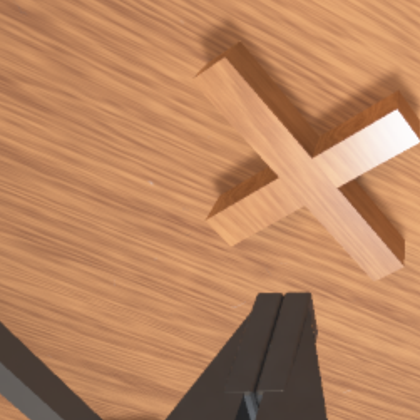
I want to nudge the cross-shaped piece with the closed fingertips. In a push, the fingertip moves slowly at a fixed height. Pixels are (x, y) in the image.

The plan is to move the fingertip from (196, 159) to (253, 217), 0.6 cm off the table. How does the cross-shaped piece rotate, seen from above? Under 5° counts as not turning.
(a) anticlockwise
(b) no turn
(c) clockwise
a
